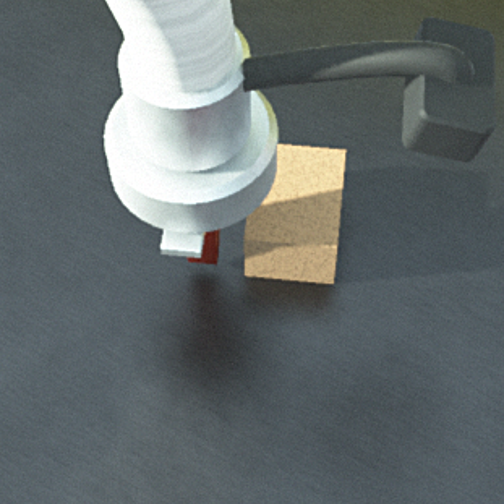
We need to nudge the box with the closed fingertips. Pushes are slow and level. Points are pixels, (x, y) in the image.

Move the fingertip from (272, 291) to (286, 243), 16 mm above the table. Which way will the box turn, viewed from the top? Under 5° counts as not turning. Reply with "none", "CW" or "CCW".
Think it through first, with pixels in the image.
In the image, it goes mostly up.
The center of mass is at (295, 212).
The push's line passes through the center of mass.
Pushing up, through the center of mass, slides it with almost no turn.
Answer: none
